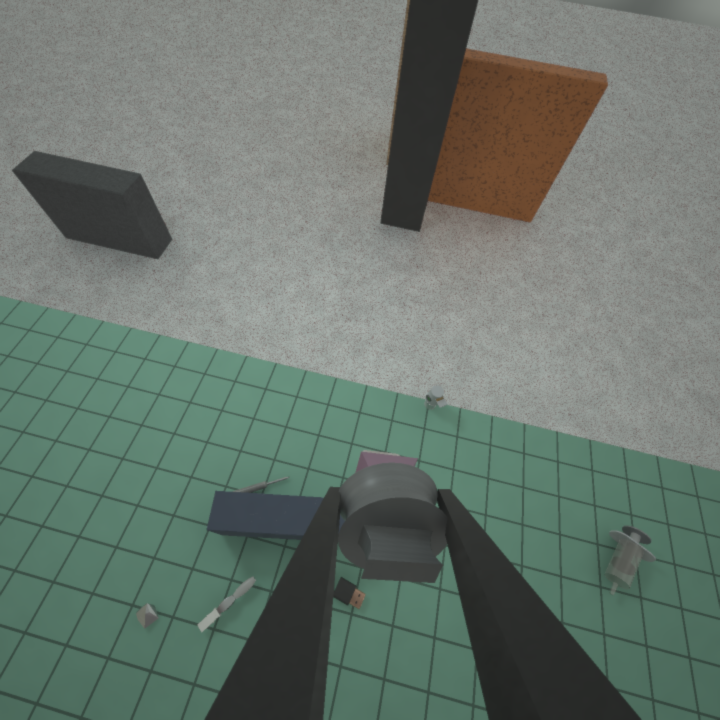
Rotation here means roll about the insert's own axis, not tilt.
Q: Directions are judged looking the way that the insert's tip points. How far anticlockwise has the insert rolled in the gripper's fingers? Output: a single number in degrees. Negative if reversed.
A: -12
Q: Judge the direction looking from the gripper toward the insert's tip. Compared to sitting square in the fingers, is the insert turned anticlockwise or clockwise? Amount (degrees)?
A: 12° clockwise
